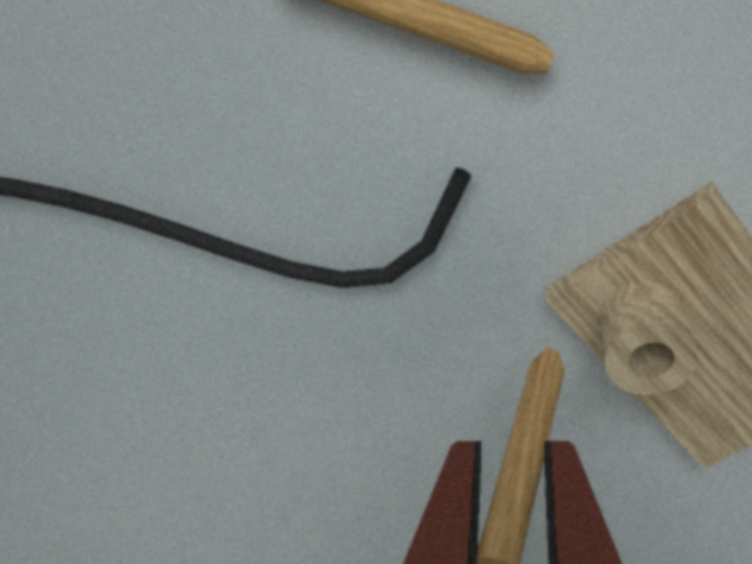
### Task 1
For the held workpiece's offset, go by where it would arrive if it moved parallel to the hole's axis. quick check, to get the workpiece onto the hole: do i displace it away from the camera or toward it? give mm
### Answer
away from the camera, 8 mm
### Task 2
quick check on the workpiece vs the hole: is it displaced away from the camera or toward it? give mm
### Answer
toward the camera, 8 mm
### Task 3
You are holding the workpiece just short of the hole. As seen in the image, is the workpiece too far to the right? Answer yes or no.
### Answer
No
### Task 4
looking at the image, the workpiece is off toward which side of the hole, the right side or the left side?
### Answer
the left side
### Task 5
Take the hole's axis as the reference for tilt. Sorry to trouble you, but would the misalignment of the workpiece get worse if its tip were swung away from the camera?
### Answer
No
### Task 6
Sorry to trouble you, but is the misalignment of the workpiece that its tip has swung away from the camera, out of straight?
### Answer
No
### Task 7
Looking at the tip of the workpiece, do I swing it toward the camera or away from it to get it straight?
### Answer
Away
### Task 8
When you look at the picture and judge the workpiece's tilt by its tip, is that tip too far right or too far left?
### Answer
The tip is too far right.
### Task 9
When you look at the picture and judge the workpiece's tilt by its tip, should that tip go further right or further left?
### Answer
The tip should go further left.
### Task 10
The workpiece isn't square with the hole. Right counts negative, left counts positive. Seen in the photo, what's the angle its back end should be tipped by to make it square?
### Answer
-12°
